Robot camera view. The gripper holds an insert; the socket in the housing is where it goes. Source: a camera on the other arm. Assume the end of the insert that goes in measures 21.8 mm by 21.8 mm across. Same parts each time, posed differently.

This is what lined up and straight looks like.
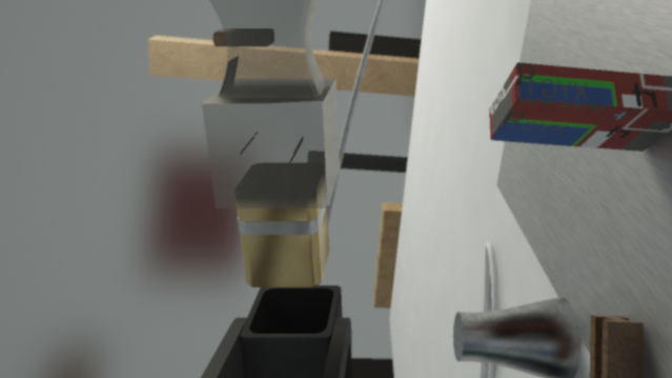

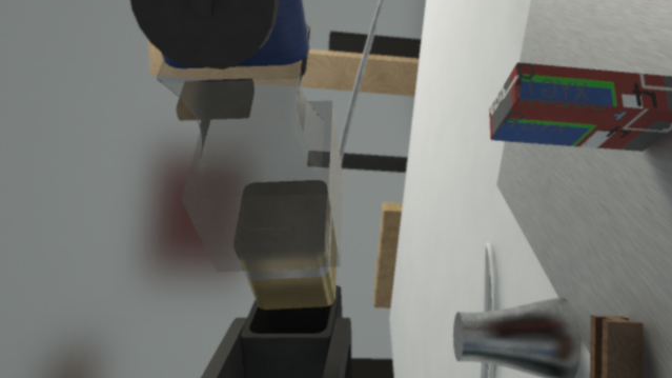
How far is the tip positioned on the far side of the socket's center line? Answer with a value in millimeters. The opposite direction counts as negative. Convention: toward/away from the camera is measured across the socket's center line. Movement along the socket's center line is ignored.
-6.0
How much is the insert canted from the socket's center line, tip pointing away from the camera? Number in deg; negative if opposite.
27

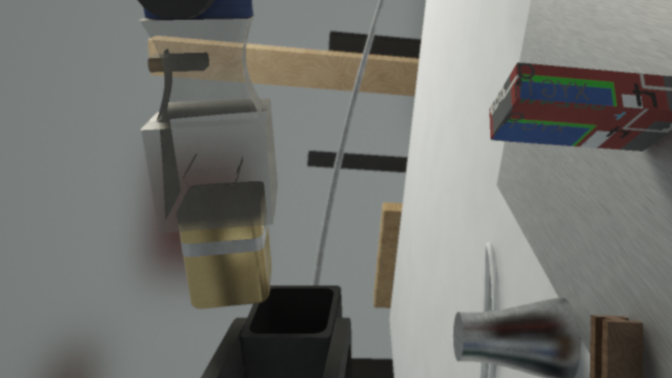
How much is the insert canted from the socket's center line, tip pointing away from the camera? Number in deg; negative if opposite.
-1

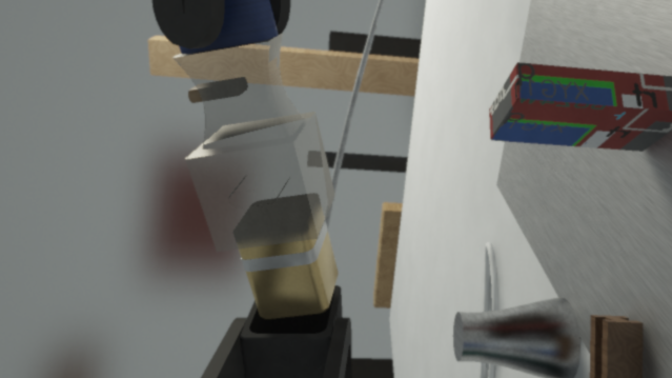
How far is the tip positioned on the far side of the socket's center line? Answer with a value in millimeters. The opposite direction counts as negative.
3.3

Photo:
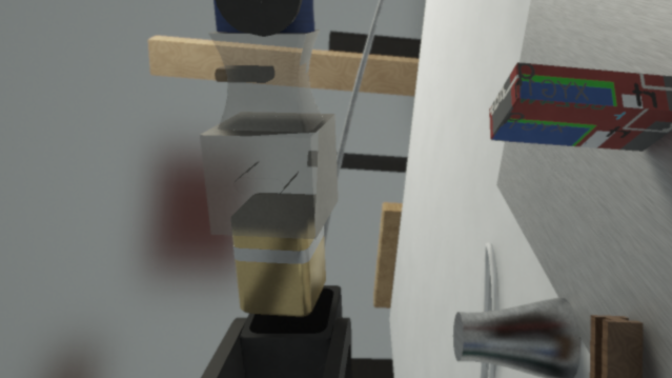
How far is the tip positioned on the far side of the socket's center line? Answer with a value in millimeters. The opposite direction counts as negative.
1.2
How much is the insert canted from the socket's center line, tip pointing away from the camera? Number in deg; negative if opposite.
-3

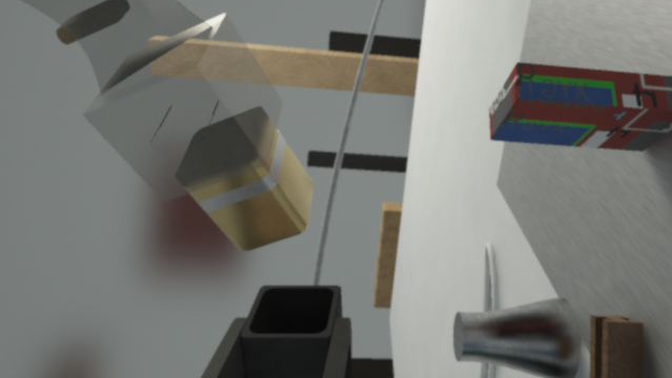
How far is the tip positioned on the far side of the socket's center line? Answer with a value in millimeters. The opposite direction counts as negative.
0.5
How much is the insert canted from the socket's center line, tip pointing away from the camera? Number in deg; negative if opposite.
12
